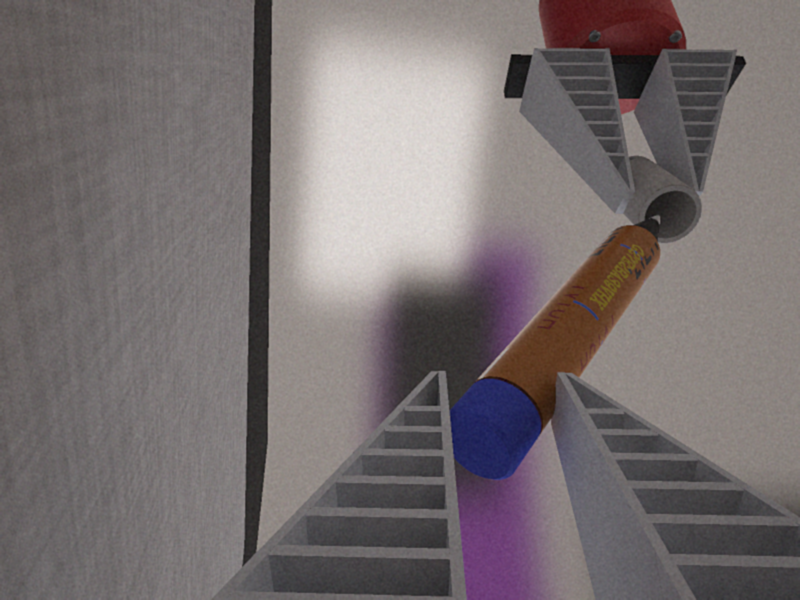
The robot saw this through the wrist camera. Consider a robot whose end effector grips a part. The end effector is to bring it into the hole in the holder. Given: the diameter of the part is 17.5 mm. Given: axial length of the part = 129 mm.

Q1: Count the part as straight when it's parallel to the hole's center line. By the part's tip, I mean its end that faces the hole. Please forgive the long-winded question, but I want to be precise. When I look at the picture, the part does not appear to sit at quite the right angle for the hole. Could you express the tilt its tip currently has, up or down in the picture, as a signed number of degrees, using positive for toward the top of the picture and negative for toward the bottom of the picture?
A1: +5°
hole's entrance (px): (670, 215)
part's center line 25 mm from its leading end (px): (635, 245)
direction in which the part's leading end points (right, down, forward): [0.59, -0.46, 0.67]
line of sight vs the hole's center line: 30°
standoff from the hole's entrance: 5.1 mm
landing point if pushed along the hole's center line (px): (652, 212)
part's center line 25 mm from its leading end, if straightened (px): (686, 244)
